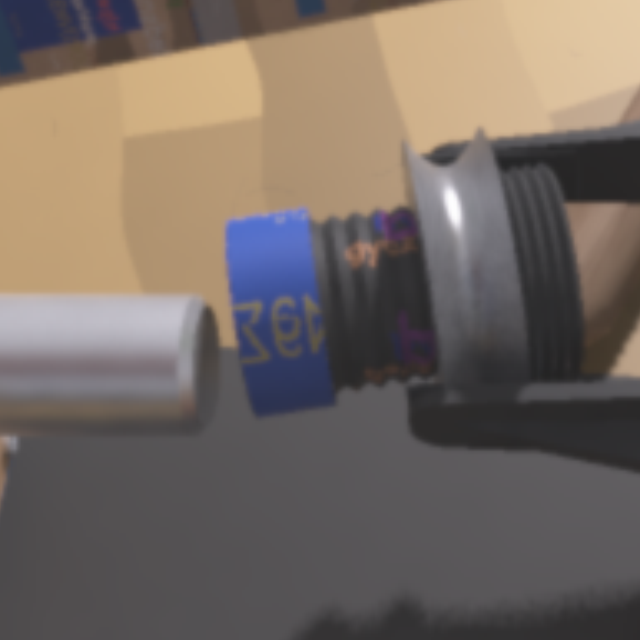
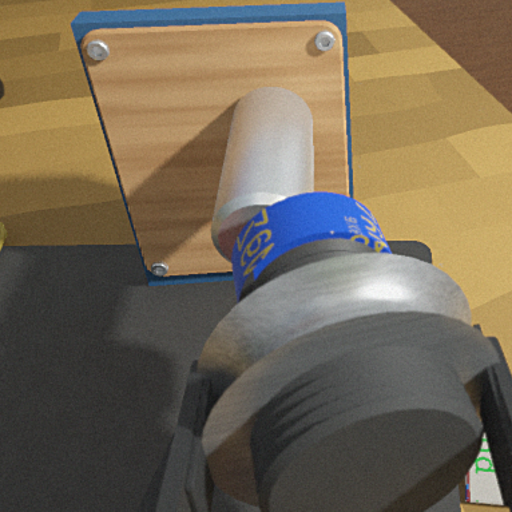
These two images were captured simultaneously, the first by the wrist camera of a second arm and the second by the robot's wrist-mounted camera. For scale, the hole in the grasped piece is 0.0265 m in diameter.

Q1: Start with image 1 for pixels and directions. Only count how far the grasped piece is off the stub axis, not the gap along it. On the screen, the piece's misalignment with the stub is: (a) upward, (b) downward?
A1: (a) upward
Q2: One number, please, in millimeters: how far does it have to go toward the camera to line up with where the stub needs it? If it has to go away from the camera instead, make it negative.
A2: +7.5 mm
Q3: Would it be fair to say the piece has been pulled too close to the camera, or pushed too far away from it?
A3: pushed
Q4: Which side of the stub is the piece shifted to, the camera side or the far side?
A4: The far side, 7.5 mm.
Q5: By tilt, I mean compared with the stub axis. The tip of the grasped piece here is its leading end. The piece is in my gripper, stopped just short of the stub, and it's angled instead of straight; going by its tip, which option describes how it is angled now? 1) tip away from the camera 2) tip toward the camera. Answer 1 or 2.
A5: 2
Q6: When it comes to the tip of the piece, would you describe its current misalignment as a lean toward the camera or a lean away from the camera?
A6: Toward
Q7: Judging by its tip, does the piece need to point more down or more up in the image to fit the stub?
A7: up
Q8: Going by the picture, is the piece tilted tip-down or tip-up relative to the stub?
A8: tip-down
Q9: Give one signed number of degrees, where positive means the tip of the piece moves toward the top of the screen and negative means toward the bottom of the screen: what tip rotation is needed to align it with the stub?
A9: 8.6
